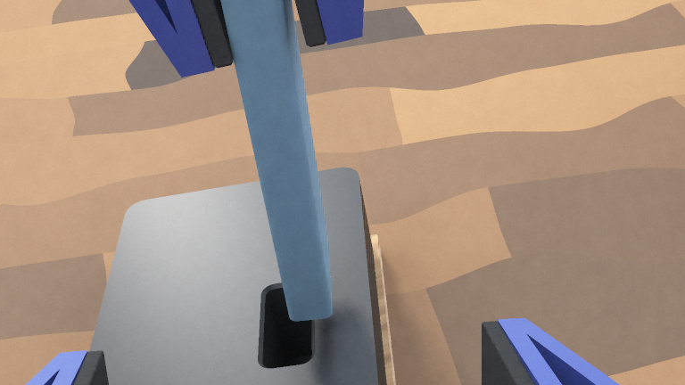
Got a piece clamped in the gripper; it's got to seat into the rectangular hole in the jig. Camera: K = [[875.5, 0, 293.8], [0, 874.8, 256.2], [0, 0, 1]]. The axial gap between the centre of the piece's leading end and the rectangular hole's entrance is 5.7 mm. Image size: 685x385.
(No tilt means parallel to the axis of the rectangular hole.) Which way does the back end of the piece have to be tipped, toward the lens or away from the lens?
Away from the lens
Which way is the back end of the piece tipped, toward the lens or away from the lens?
Toward the lens
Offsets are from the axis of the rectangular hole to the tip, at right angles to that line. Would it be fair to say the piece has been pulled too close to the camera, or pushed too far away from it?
pushed
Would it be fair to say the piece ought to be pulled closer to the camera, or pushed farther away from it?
pulled
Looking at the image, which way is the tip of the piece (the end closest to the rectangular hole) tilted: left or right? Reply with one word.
left
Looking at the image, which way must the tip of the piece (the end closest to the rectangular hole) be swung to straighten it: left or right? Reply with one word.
right
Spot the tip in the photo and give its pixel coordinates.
(309, 278)
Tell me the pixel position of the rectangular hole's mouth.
(286, 321)
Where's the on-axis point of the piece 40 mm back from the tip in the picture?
(273, 78)
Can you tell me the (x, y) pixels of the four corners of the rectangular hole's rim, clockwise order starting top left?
(264, 287), (310, 280), (311, 360), (261, 367)
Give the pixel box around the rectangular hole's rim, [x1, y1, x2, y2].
[261, 280, 311, 367]
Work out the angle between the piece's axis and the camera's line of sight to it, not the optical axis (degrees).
43 deg
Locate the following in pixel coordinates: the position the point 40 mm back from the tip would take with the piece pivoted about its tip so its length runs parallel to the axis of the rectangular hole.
(255, 63)
